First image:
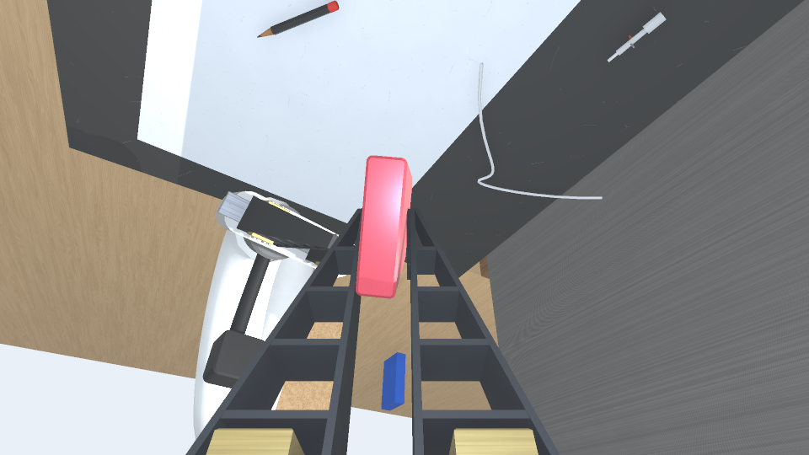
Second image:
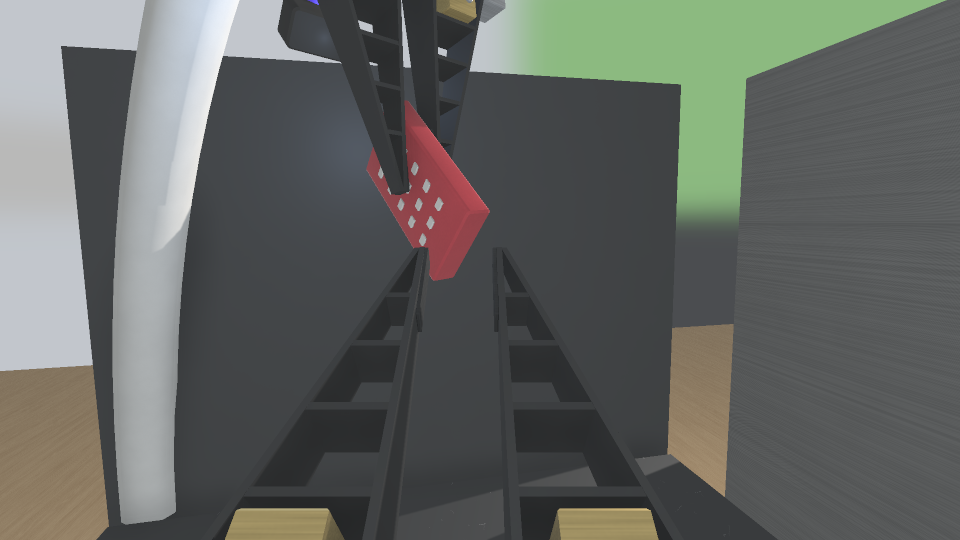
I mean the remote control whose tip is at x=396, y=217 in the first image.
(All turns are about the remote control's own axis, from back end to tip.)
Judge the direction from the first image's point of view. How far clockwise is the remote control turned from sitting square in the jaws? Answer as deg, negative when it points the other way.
5

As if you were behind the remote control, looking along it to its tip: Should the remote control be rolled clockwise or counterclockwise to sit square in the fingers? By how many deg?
Counterclockwise, 5°

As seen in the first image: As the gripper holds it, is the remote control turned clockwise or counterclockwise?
Clockwise
